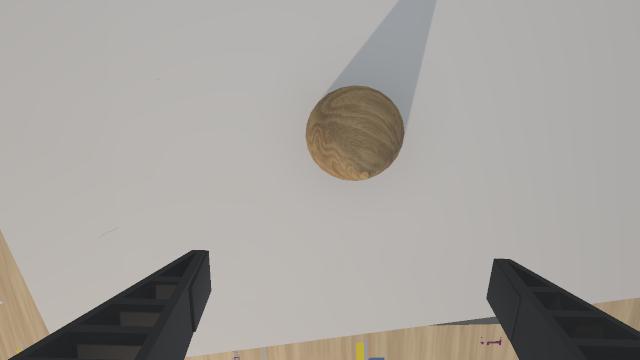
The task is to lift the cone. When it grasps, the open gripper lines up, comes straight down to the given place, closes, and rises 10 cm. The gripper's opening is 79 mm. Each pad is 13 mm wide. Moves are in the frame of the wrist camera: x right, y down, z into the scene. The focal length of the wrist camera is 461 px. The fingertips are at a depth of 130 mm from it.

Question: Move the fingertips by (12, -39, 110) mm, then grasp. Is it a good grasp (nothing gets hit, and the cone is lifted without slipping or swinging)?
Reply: Yes.

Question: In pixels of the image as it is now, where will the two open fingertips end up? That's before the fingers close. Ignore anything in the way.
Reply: (283, 154) and (434, 159)
